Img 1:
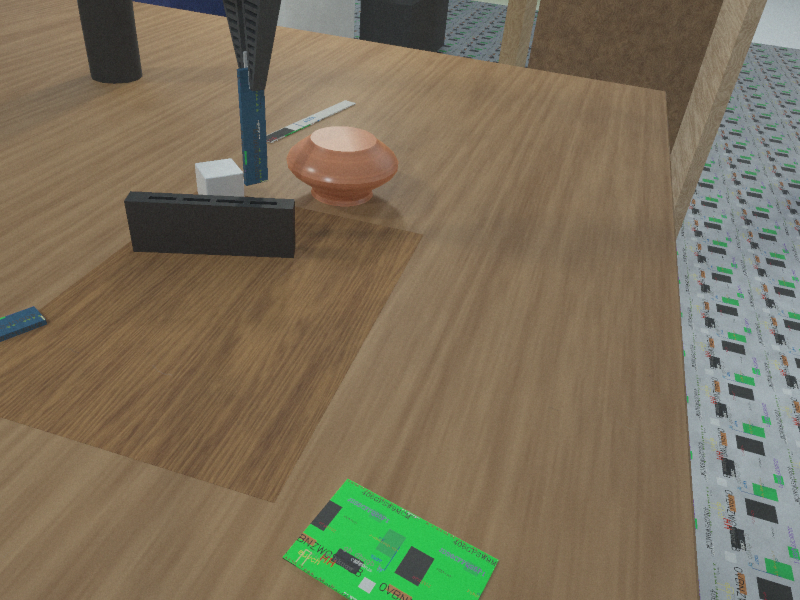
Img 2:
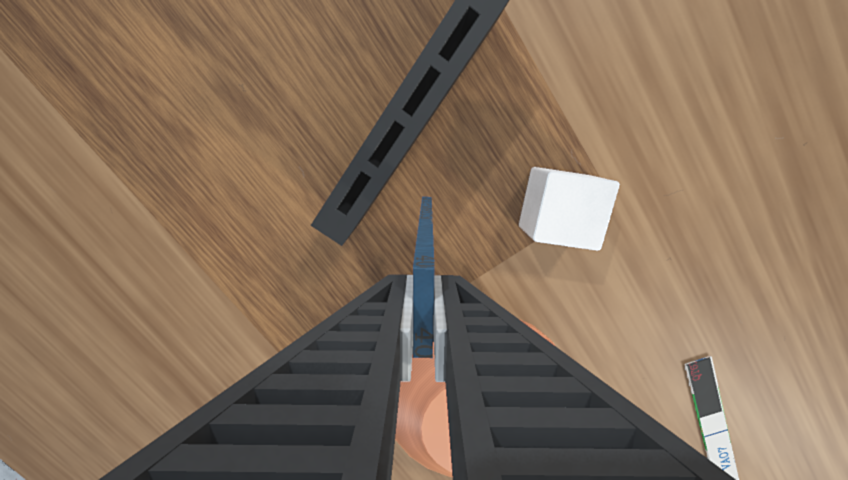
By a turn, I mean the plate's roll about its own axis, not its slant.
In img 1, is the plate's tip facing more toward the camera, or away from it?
away
